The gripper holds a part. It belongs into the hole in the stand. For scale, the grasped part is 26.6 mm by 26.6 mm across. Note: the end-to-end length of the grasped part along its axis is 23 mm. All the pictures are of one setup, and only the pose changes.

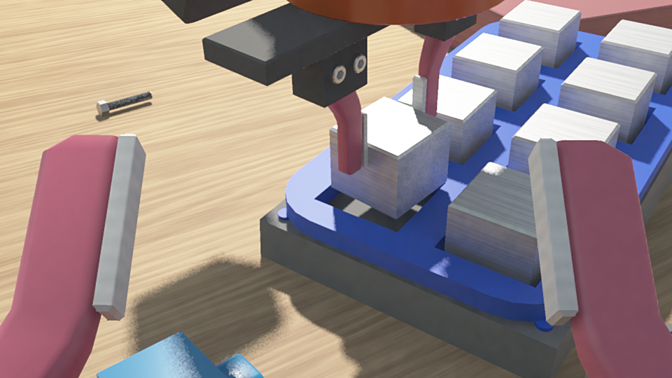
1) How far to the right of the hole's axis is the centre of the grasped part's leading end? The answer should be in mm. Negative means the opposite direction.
+3
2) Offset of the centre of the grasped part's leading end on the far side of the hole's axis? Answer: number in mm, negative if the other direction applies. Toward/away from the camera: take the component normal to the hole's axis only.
0

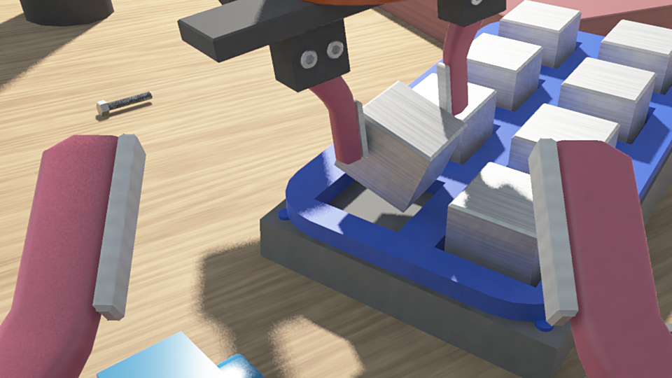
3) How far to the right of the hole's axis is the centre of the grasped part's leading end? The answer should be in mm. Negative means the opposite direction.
+2
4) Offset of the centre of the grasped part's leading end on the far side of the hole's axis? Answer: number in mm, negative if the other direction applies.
+1

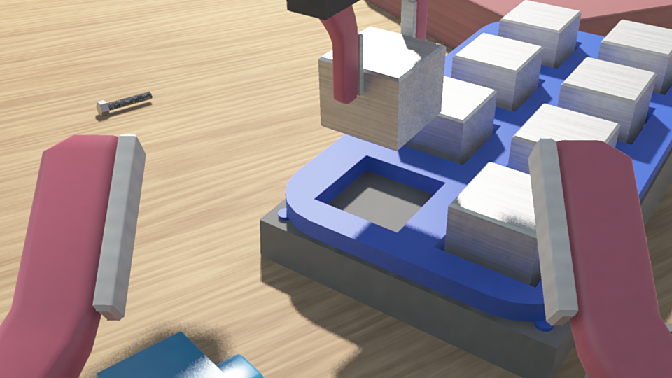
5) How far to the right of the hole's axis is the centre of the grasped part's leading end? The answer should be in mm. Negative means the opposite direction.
0
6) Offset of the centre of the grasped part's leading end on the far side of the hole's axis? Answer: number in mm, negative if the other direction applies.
0

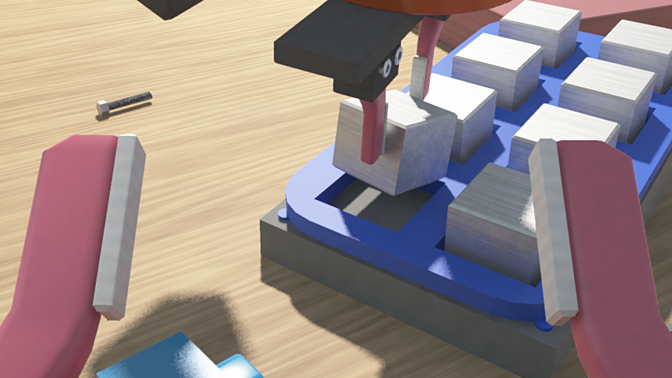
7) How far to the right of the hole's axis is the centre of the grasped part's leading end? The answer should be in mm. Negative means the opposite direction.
+2
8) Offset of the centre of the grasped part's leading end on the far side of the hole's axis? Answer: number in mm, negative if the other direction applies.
+5

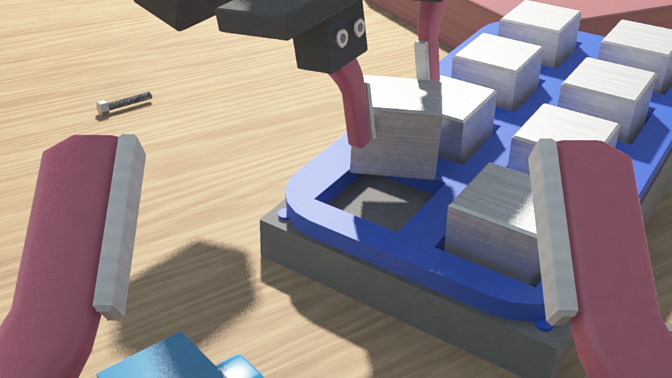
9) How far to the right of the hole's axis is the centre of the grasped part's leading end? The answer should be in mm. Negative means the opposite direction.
+4
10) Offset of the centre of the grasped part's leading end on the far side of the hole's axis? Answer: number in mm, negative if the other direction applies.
+8

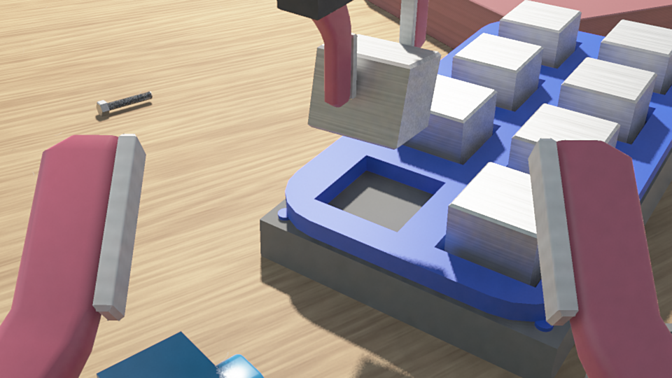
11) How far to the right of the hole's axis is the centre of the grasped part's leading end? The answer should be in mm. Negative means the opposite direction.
-4
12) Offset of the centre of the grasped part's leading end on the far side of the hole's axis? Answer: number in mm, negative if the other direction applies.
-12

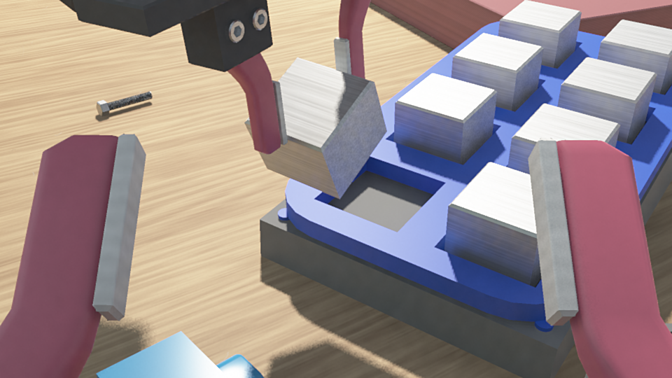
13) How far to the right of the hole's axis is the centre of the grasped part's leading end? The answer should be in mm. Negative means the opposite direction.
-17
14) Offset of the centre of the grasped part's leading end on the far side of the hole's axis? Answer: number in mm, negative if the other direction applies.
-9

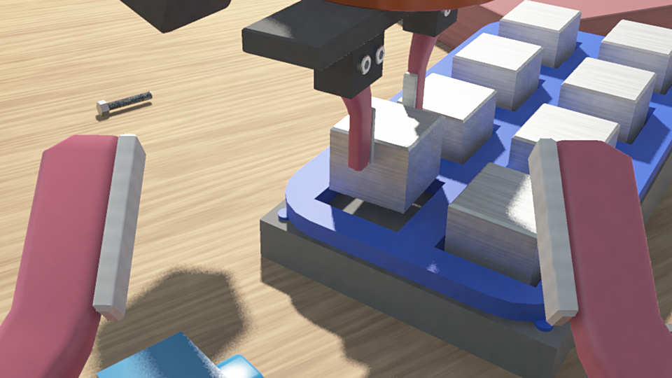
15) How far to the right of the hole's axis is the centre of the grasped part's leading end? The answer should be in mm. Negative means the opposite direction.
+1
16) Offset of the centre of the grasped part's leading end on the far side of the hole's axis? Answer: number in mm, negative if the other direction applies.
+2
